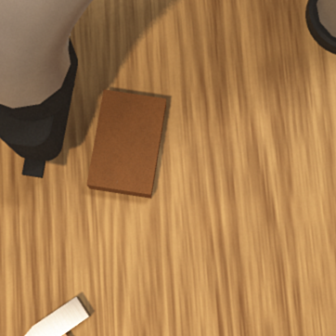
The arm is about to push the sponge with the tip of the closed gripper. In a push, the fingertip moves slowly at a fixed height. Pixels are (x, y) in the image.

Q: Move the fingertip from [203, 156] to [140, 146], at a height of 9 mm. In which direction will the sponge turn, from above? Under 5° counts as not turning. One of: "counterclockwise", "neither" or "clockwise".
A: neither
